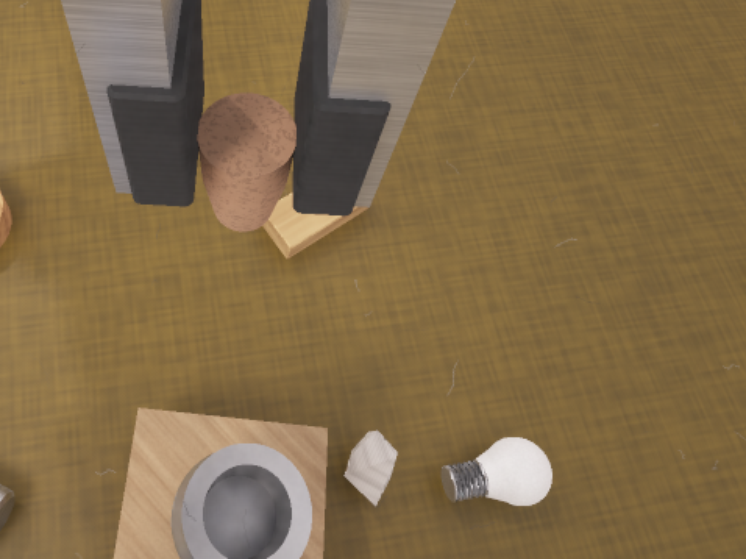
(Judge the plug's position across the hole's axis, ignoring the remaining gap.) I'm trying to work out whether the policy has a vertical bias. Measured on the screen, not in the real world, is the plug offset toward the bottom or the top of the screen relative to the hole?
Top
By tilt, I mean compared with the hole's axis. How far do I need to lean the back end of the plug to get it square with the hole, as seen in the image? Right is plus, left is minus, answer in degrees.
3°
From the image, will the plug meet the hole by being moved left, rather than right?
No
